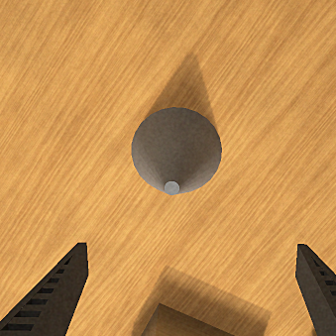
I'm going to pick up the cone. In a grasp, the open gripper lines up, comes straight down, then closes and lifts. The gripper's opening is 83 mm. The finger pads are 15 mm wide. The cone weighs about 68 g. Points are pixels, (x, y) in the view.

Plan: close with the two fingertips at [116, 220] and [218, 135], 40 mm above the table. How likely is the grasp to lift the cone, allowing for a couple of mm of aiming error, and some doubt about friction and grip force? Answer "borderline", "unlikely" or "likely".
likely
